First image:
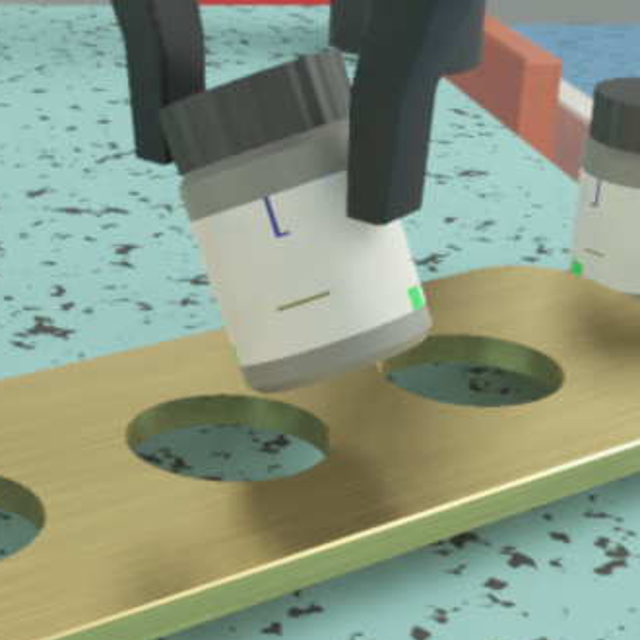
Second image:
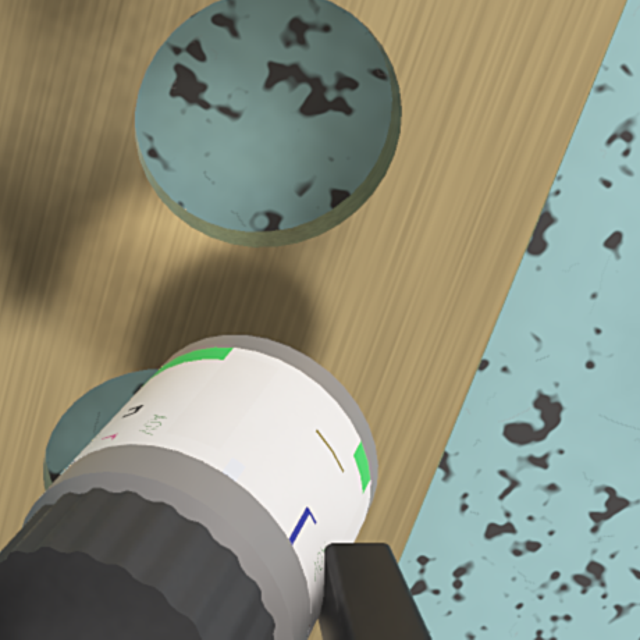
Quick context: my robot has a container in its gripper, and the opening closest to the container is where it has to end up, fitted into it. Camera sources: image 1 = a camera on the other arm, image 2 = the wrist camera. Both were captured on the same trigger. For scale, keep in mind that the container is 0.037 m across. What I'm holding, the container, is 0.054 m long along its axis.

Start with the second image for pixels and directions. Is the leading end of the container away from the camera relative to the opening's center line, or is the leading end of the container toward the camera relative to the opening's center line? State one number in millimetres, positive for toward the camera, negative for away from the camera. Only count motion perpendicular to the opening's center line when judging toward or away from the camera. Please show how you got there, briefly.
The second image: leading end at (260,440), opening at (161,474)
The first image: leading end at (341,364), opening at (229,435)
Let g be the gap along the axis, d the offset away from the second image's camera, and s the offset to the right in the second image
s ≈ 16.4 mm
In the second image it looks -4.2 mm out along the axis: 0.55 g + 0.83 d - 0.06 s = -4.2
In the first image it looks 14.0 mm out along the axis: 0.91 g - 0.35 d - 0.23 s = 14.0
Solving: g = 14.4 mm, d = -13.4 mm
Final answer: 13.4

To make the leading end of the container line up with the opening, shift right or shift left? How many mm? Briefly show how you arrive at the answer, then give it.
Leading end at (260,440), opening at (161,474)
Gap along the axis ≈ 14.3 mm
Pushed straight in, it lands at (250,393)
Its miss has a component of 98.7 px right
Scale that way ≈ 6.03 px/mm
Offset = 98.7 / 6.03 = 16.4 mm
Final answer: Left, 16.4 mm

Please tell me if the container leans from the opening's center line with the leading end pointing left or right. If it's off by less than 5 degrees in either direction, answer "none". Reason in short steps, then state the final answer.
Leading end at (260,440)
30 mm back along its center line: (181,555)
If it were straight, that would be at (287,567)
The difference has a component of 103.0 px left
At about 7.83 px/mm, that's 103.0 / 7.83 = 13.2 mm
Its back end leans asin(13.2 / 30) = 26° that way, so its leading end points right
Final answer: Right
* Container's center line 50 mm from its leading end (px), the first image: (256,105)
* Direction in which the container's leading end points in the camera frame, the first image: [0.32, 0.92, 0.22]
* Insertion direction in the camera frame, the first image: [-0.05, 0.87, 0.48]
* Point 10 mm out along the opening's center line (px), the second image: (162,509)
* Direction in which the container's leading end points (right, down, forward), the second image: [0.44, -0.33, 0.83]
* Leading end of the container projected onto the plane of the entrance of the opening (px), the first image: (337,433)

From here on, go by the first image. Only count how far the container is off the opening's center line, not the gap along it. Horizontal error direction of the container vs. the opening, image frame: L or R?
R

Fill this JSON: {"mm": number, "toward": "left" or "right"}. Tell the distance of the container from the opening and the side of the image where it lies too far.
{"mm": 20.9, "toward": "right"}
